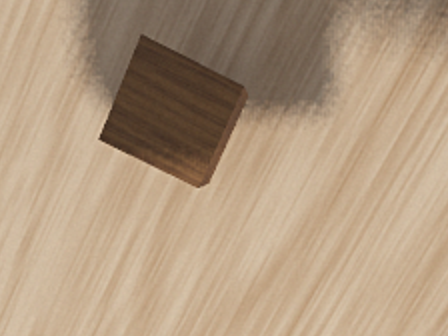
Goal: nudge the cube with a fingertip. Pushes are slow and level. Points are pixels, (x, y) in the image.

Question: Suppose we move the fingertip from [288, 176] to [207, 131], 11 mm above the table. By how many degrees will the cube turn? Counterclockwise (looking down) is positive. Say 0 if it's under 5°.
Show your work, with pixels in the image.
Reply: In the image, it goes mostly left.
The center of mass is at [178, 116]. Projected to the push's height, it's at [182, 117].
The push's line passes through the center of mass.
Pushing left, through the center of mass, slides it with almost no turn.
Answer: 0
